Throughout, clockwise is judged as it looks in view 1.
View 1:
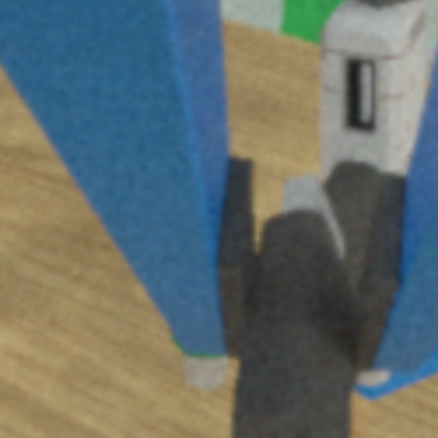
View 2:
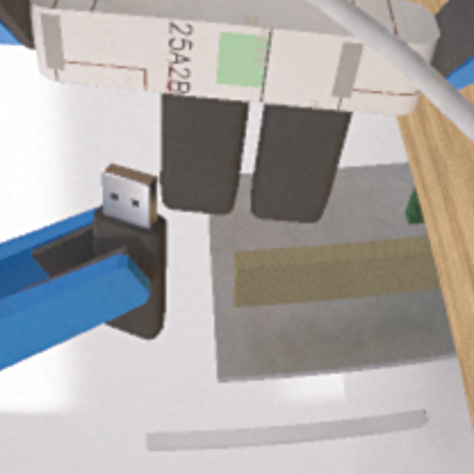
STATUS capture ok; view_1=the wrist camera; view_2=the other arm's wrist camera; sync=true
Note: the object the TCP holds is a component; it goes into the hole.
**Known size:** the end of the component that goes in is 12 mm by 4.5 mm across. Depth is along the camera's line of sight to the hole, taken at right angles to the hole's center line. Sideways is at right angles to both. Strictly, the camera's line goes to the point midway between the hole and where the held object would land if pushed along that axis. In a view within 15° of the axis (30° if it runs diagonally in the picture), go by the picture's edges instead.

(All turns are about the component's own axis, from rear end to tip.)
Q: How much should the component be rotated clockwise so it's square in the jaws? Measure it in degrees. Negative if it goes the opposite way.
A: 24
